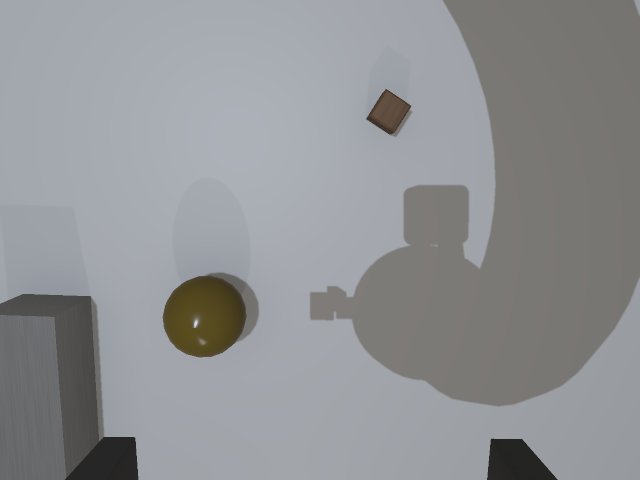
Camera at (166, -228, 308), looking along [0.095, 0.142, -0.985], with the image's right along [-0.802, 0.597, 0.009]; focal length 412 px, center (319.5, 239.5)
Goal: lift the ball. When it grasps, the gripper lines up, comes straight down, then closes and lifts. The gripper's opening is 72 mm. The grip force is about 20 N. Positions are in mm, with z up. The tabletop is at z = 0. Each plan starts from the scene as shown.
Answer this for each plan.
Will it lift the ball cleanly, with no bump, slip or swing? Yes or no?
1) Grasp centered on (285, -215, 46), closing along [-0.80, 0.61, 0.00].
No
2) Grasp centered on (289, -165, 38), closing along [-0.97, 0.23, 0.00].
No
